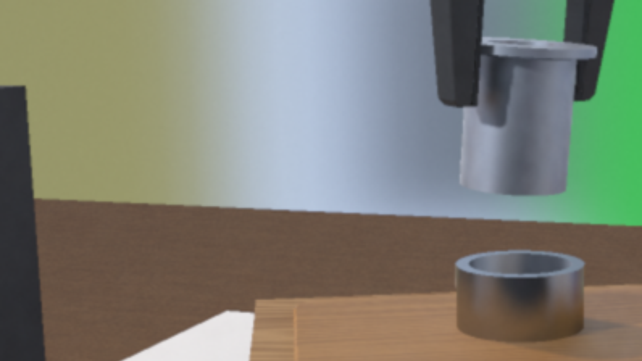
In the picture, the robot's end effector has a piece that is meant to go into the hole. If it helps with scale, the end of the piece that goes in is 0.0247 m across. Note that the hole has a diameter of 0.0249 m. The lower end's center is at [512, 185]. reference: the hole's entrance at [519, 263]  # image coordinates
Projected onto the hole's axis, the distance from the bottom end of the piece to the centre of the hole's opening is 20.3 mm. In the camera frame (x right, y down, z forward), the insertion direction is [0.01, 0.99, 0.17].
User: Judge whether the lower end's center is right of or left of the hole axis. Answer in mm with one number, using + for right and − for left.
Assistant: -1.7
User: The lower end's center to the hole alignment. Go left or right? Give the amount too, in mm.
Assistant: right, 1.7 mm
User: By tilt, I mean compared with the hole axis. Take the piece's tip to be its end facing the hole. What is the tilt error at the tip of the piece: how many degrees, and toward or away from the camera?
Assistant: 2° away from the camera
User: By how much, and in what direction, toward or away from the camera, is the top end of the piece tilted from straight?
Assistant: 2° toward the camera
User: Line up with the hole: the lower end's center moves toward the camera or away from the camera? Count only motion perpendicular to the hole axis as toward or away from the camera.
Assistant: away
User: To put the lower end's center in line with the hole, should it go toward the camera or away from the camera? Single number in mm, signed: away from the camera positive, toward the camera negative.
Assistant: +9.1
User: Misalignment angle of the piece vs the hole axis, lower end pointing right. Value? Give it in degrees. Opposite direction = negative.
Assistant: -4
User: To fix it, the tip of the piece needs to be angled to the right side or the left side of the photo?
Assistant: It needs to be angled to the right side.
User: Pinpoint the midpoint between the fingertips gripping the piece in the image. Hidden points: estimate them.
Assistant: [520, 102]
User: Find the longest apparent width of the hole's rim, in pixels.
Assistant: 103 px
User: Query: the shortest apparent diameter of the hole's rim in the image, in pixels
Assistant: 21 px
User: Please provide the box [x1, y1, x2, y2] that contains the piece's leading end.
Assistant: [459, 176, 566, 196]
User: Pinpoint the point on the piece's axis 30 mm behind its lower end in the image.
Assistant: [521, 55]
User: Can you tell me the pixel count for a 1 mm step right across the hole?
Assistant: 4.1
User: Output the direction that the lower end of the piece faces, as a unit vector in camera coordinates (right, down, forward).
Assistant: [-0.06, 0.98, 0.21]
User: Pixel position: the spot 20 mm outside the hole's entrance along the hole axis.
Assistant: [519, 181]
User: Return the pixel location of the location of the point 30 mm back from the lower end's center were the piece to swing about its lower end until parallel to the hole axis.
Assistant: [512, 54]
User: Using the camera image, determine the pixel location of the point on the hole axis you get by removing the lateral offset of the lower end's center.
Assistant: [519, 180]
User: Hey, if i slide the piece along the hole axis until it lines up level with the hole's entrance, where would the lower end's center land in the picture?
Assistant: [512, 271]
